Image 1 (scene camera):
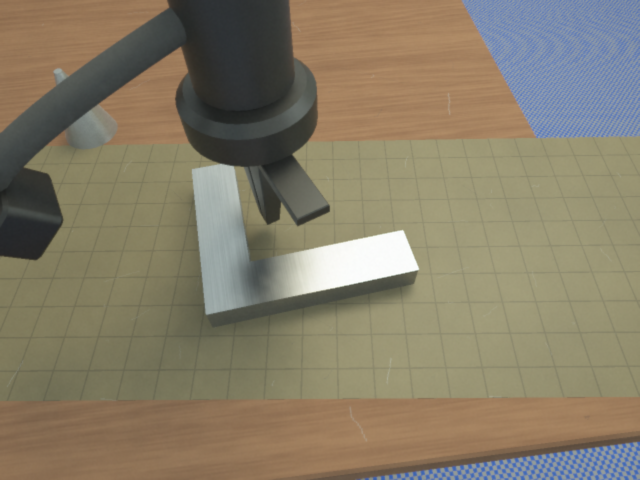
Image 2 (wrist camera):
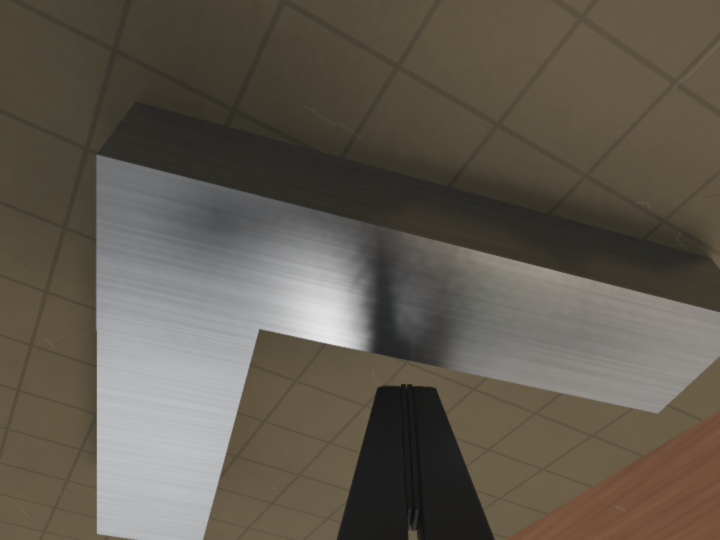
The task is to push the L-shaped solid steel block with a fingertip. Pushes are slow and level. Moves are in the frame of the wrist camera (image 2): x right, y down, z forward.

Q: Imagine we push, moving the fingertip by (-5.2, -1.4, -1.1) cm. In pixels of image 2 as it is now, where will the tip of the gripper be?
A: (159, 341)

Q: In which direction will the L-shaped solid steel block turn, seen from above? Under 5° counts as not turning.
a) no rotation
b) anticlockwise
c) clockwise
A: a
